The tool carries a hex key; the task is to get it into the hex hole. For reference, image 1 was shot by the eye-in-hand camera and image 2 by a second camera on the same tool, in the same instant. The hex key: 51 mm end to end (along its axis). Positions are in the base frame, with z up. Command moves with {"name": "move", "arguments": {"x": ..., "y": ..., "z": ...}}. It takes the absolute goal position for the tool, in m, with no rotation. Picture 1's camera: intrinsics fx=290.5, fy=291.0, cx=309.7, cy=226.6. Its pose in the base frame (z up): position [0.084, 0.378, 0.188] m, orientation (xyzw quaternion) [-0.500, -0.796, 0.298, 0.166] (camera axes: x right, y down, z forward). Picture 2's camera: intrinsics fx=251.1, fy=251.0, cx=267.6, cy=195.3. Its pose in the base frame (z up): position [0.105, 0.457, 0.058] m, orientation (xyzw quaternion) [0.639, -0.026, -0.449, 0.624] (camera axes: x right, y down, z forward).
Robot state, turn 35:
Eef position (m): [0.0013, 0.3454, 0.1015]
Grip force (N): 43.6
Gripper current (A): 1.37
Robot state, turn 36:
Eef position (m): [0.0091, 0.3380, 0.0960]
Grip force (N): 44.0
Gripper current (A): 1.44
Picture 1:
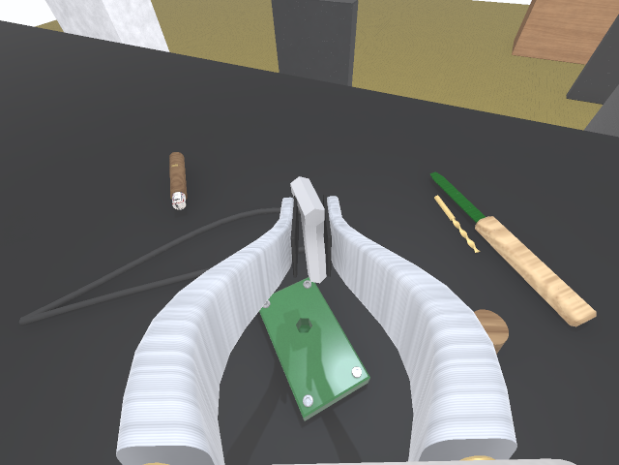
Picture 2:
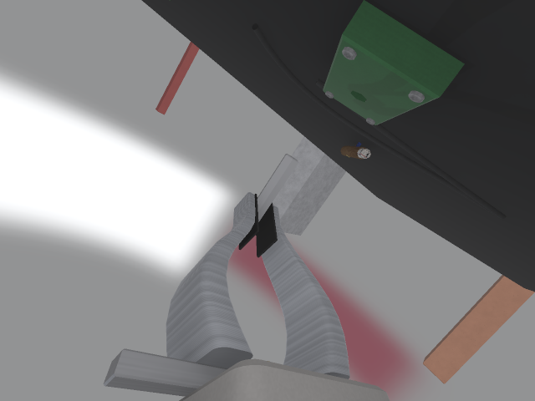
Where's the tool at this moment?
[0.0091, 0.3380, 0.0960]
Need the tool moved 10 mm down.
{"name": "move", "arguments": {"x": 0.0091, "y": 0.3380, "z": 0.0860}}
